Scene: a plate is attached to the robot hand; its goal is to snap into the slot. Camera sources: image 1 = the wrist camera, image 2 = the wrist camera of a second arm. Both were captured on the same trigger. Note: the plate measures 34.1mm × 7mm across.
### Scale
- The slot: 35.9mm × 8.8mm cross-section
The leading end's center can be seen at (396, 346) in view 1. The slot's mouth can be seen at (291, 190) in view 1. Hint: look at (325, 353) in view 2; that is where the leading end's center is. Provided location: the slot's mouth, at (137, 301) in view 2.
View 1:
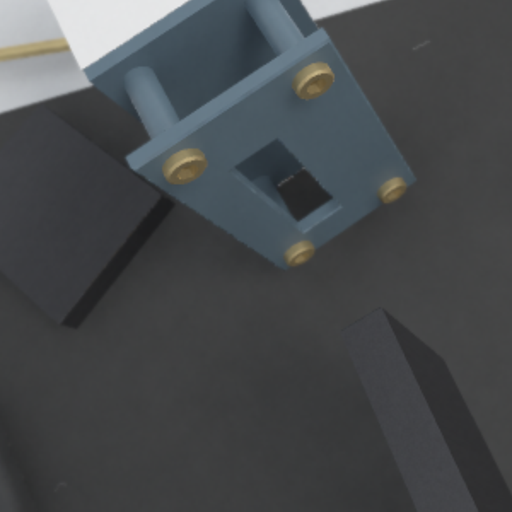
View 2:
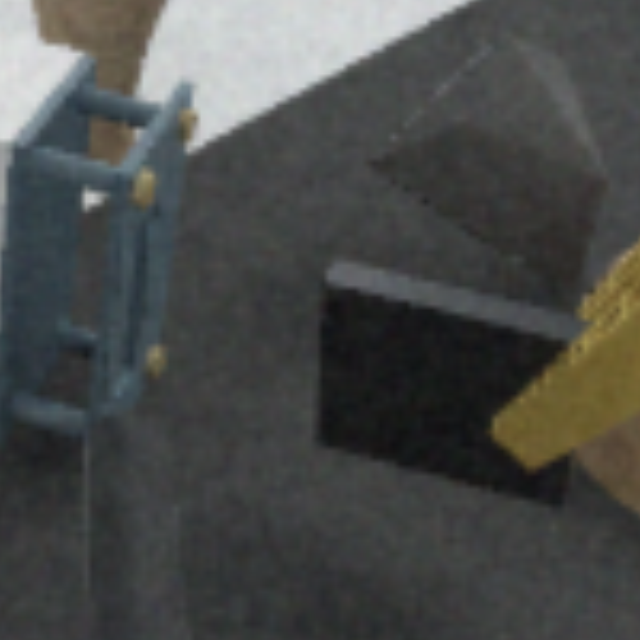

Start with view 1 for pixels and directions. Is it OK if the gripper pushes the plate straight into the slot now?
Not yet. Swing the plate's tail end 6° to the right and 6° further from the camera, pivoting on its leading end. Twist it 2° clockwise, as seen from its tail end. Move the plate 1.8 mm to the left. Then slide it straight in.
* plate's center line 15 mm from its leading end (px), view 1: (438, 433)
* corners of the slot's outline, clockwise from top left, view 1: (230, 170), (276, 139), (341, 207), (304, 232)
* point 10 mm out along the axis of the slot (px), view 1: (318, 235)
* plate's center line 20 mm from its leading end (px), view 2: (438, 382)
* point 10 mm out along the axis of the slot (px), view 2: (192, 317)
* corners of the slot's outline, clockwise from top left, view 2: (156, 201), (134, 370), (118, 397), (139, 227)
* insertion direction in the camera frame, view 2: [-0.92, -0.29, 0.25]
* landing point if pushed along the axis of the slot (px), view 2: (140, 299)
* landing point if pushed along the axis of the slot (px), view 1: (301, 186)
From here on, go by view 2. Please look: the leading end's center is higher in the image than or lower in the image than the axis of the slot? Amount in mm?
0.6 mm higher
